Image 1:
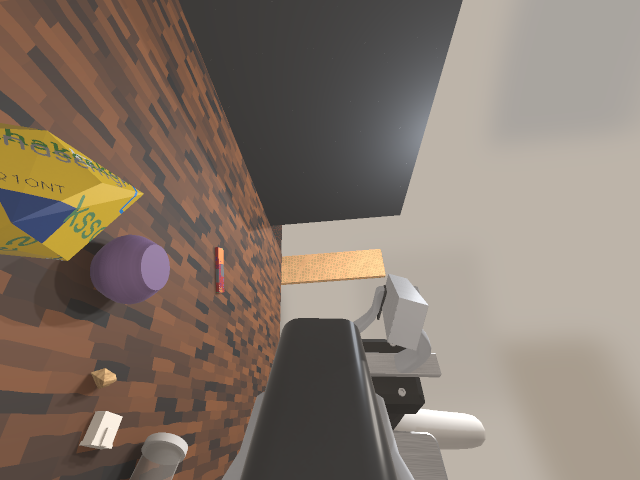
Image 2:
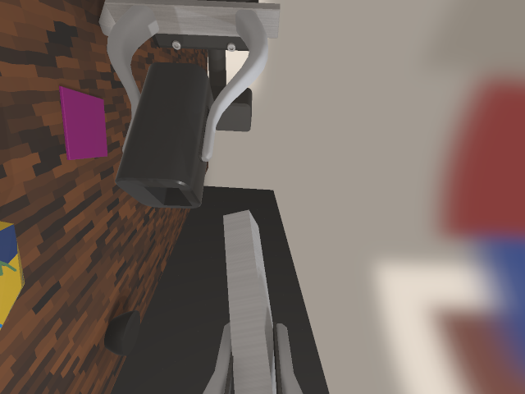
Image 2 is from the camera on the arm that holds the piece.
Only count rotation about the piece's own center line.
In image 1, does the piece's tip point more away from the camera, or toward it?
toward
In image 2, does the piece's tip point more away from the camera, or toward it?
away
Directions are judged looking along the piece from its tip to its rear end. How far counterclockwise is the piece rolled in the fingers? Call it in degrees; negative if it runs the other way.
-13
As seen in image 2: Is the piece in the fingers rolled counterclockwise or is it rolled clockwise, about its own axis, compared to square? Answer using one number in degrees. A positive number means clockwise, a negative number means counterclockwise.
-13
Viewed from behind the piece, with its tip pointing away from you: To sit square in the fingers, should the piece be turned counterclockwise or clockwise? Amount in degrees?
13 degrees clockwise
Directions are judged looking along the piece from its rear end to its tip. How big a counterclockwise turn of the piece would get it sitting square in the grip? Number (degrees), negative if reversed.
-13
